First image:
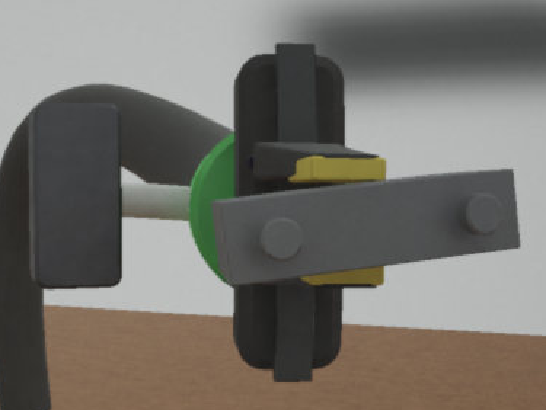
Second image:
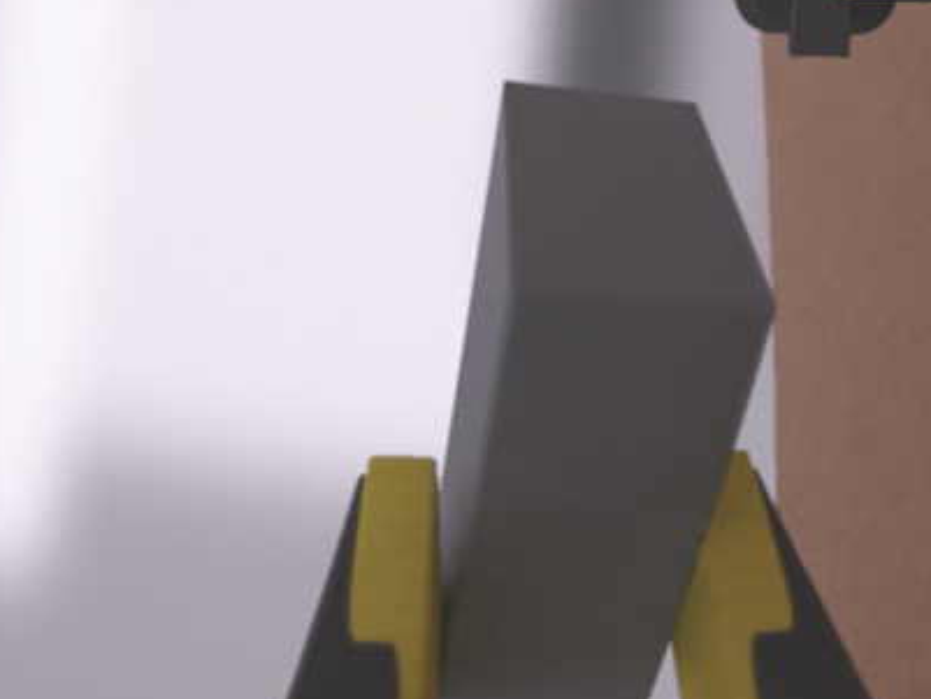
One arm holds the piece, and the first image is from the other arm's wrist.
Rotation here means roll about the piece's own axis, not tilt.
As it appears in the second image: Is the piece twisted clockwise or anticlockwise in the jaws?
Clockwise
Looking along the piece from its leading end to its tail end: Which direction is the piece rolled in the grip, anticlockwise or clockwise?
Anticlockwise
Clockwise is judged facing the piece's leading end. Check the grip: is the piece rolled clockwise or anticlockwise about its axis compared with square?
Anticlockwise
